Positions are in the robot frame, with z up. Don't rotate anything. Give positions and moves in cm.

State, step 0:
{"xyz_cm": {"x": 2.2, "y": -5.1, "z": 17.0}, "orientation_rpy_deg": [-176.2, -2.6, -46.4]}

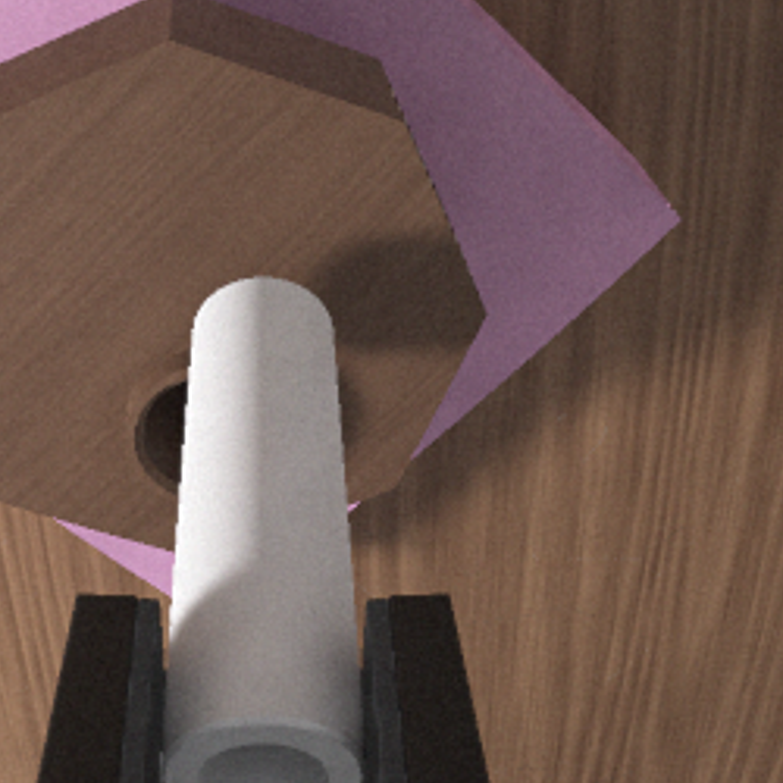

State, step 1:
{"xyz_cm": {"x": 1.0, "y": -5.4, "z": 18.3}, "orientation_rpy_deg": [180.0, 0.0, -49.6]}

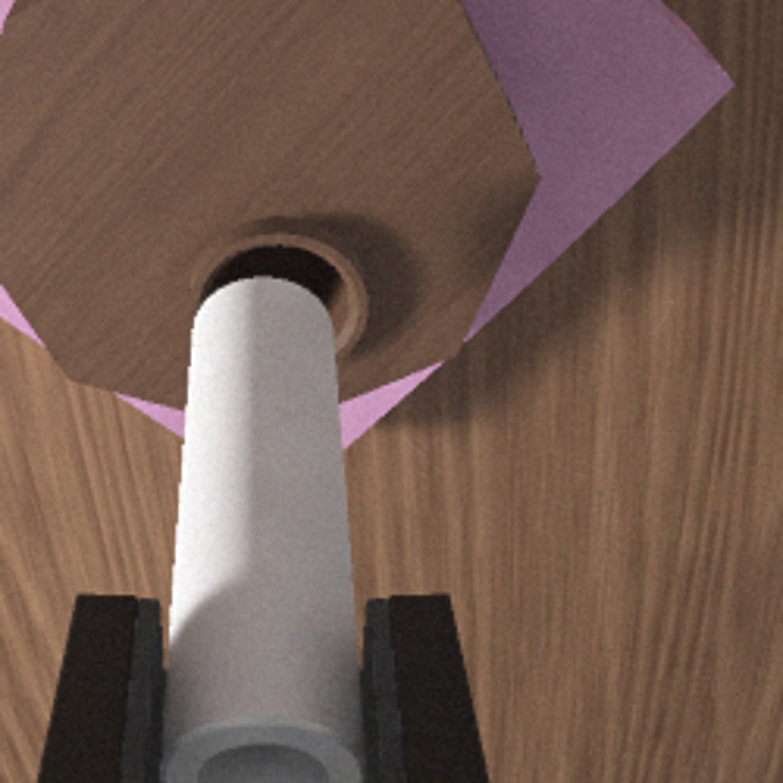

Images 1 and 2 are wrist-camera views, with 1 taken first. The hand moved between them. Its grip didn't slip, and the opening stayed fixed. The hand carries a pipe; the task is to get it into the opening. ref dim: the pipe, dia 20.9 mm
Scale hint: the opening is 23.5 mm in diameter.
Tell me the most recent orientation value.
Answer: [180.0, 0.0, -49.6]
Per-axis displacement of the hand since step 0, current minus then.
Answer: {"x": -1.2, "y": -0.3, "z": 1.3}
